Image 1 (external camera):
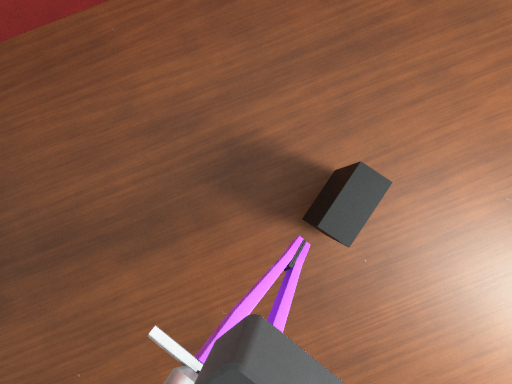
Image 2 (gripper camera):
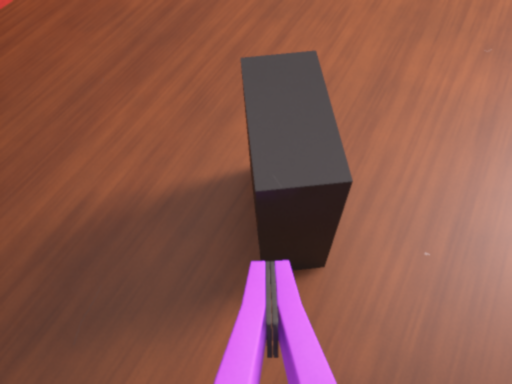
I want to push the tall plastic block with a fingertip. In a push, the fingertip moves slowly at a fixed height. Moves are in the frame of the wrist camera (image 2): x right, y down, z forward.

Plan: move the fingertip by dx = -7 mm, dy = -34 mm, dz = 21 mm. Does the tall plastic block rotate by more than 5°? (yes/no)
yes

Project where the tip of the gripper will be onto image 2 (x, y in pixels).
(251, 177)
